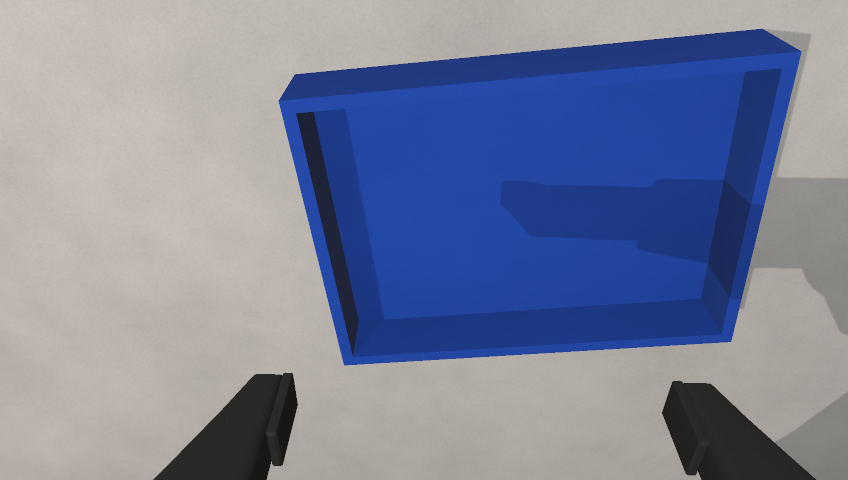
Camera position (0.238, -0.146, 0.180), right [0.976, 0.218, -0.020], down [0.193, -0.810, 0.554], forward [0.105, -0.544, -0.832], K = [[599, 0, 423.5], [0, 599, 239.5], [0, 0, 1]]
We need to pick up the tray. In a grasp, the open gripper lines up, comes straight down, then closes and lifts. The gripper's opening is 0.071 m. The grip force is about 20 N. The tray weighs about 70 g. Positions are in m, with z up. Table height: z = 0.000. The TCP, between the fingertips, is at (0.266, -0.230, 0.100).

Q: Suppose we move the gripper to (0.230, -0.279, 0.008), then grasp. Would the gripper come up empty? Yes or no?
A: No

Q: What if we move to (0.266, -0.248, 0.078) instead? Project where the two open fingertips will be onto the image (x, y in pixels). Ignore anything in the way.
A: (307, 370) and (604, 377)

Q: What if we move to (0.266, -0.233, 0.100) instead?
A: (294, 399) and (658, 407)

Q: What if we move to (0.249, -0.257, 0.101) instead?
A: (203, 466) and (537, 474)
